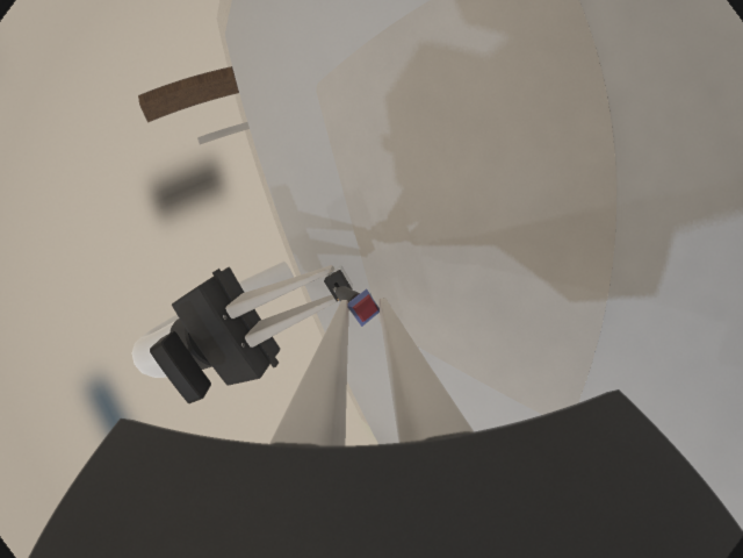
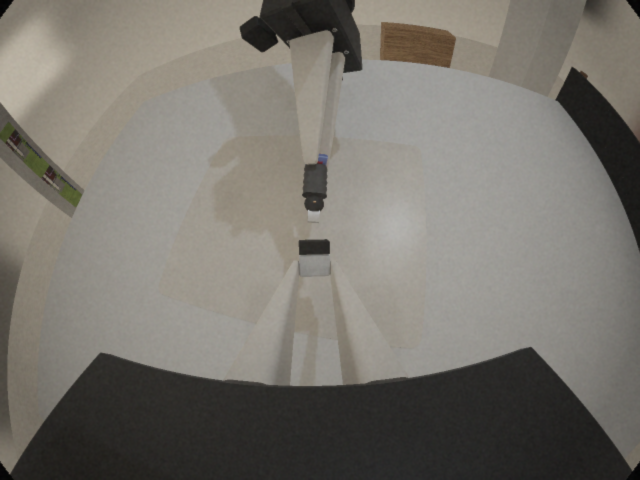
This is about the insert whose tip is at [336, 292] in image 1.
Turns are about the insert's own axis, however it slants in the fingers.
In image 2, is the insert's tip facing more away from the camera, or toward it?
Toward
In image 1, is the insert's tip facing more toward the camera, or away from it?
Away
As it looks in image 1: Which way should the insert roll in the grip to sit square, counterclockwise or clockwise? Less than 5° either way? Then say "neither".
Clockwise
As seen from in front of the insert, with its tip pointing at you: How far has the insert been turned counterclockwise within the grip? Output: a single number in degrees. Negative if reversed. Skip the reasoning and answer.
-30
